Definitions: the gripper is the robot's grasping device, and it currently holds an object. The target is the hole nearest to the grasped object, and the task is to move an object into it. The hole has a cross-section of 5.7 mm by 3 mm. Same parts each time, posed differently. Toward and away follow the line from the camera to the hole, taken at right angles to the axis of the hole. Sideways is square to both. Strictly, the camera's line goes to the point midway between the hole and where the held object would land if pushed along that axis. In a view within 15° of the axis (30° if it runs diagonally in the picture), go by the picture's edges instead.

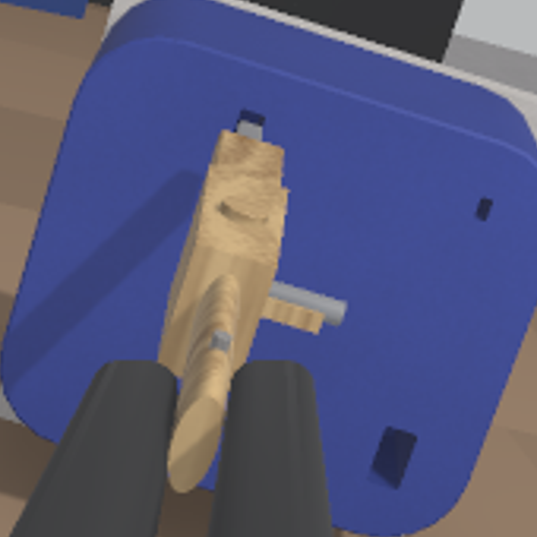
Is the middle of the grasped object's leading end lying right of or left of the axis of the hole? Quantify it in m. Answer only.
0.000 m

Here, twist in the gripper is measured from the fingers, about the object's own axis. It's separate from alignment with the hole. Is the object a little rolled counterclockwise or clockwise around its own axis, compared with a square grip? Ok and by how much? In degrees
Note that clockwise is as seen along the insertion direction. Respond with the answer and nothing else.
Clockwise, 18°
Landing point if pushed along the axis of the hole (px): [246, 134]

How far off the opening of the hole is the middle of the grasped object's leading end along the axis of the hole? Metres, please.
Hard to tell from nearly end-on: roughly 0.001 to 0.024 m. A side view would settle it.

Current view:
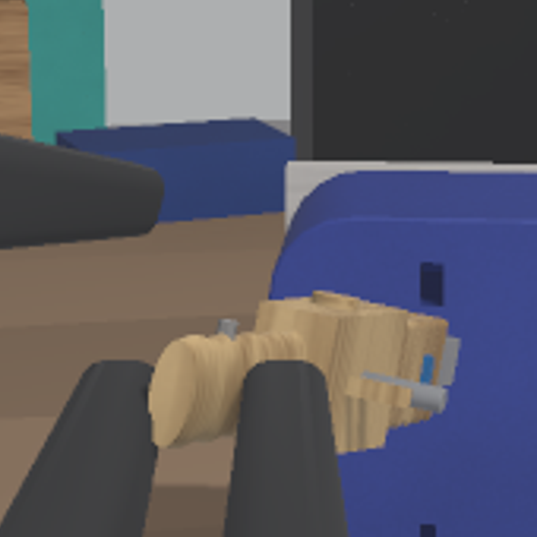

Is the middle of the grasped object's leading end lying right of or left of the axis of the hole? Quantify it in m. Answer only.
Right, 0.002 m

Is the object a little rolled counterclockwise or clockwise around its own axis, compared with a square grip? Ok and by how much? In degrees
Clockwise, 11°
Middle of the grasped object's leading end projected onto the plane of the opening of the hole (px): [445, 312]
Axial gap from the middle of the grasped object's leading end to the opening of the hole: 0.019 m

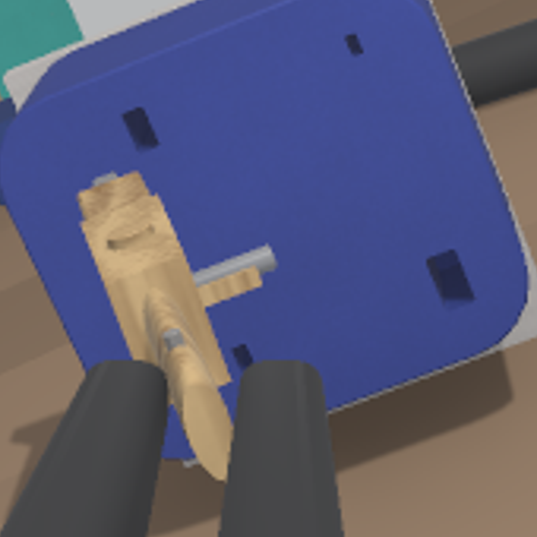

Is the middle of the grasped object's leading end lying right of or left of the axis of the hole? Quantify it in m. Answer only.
0.000 m

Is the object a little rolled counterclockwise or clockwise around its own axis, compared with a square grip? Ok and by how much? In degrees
Counterclockwise, 19°
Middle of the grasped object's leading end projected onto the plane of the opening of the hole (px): [134, 137]
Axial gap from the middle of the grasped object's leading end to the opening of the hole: 0.027 m

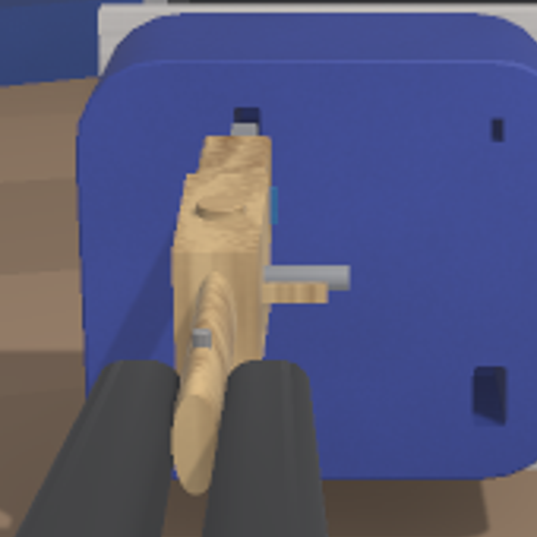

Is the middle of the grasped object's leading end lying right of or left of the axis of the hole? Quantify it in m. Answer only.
0.000 m

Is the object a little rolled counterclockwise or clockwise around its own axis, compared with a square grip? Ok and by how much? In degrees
0°
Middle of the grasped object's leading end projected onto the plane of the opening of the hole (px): [247, 130]

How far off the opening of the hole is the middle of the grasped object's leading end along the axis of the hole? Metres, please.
Hard to tell from nearly end-on: roughly 0.003 to 0.026 m. A side view would settle it.

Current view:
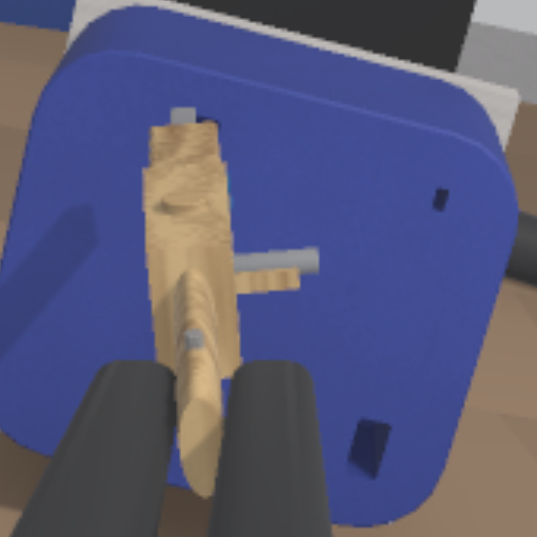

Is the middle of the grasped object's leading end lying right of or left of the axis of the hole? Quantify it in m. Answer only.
Left, 0.002 m

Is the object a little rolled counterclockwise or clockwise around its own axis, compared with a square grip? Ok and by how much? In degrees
Counterclockwise, 4°
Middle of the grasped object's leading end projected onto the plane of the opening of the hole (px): [190, 109]
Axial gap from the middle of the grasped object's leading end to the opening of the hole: 0.010 m

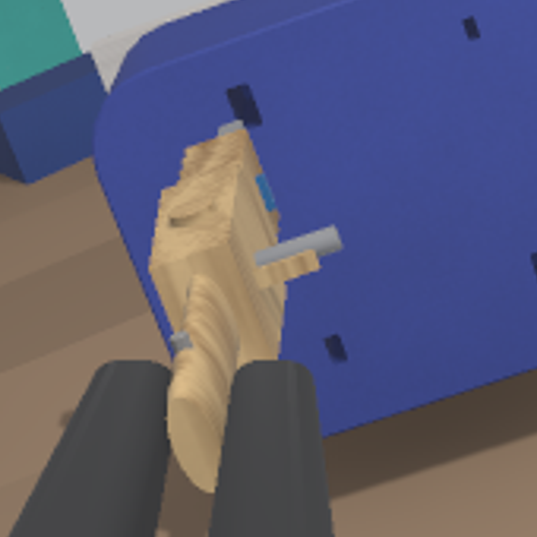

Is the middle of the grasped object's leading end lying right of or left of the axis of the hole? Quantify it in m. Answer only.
0.000 m

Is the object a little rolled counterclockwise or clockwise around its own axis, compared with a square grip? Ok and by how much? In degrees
Counterclockwise, 19°
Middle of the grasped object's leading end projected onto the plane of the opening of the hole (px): [244, 107]

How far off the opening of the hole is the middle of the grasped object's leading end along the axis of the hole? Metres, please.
Hard to tell from nearly end-on: roughly 0.013 to 0.038 m. A side view would settle it.

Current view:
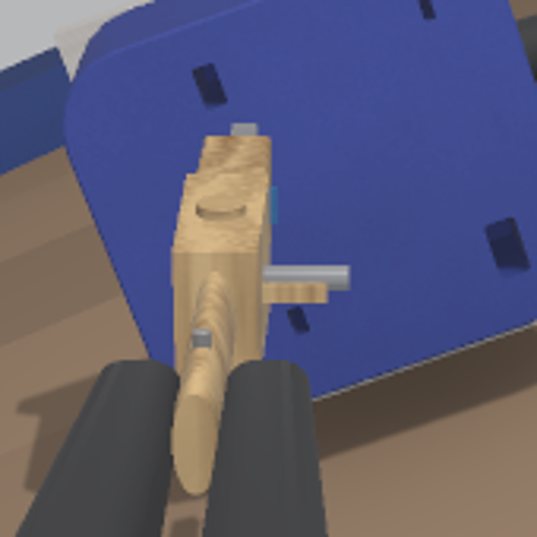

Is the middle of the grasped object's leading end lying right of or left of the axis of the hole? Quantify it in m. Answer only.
Right, 0.004 m

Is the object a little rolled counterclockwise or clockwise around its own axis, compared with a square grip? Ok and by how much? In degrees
0°
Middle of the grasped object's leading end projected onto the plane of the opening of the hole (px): [242, 93]

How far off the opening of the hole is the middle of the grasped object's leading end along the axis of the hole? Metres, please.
Hard to tell from nearly end-on: roughly 0.023 to 0.048 m. A side view would settle it.

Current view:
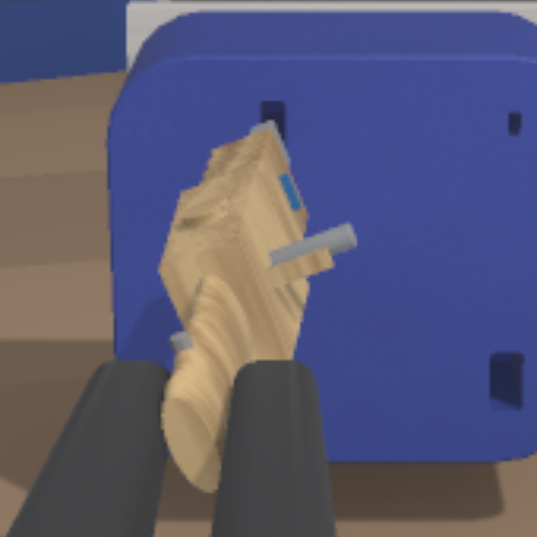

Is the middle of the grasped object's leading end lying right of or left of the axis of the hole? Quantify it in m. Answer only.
0.000 m

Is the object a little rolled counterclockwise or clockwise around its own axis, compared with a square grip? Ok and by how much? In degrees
Counterclockwise, 22°
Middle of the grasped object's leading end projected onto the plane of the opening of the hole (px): [274, 113]

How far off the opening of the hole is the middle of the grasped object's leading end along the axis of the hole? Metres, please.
Hard to tell from nearly end-on: roughly 0.011 to 0.035 m. A side view would settle it.
